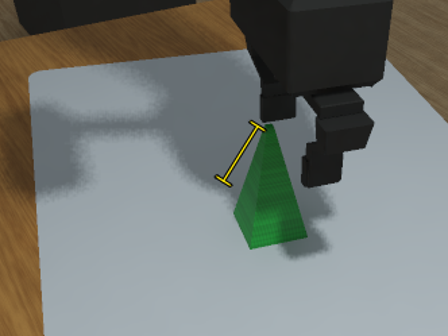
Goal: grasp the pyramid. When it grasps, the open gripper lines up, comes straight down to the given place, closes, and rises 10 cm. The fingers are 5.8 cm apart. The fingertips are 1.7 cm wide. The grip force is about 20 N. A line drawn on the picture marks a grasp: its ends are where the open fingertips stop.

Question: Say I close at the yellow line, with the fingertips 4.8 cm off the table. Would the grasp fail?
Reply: Yes
